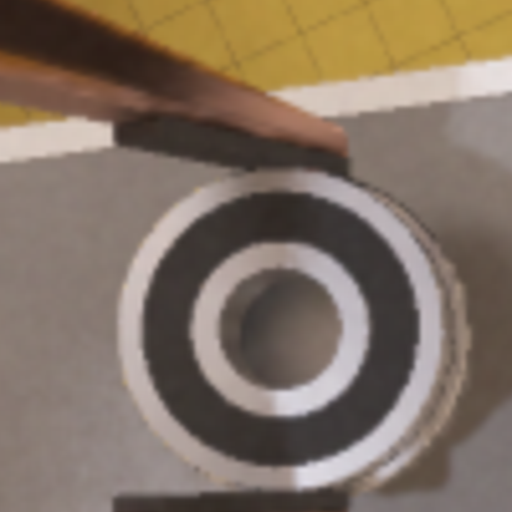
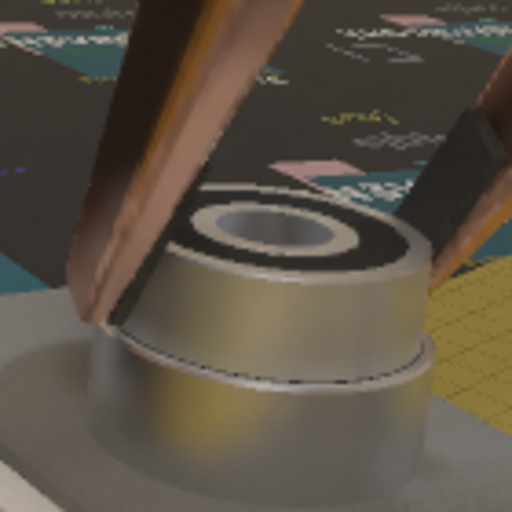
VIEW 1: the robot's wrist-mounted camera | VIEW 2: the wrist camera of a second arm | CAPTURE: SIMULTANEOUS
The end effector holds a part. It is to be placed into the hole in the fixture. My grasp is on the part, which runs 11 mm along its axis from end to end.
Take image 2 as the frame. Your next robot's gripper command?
It's lined up and straight, so push it straight in.
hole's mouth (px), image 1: (298, 336)
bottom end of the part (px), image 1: (297, 336)
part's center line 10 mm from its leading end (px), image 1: (281, 329)
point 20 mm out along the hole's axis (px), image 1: (263, 321)
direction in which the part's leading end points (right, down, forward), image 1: [0.02, 0.01, 1.00]
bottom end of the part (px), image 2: (264, 321)
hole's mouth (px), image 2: (264, 322)
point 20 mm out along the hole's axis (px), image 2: (283, 149)
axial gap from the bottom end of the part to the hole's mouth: 0.2 mm
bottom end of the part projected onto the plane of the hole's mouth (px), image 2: (264, 322)
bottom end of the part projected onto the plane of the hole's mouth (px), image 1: (298, 336)
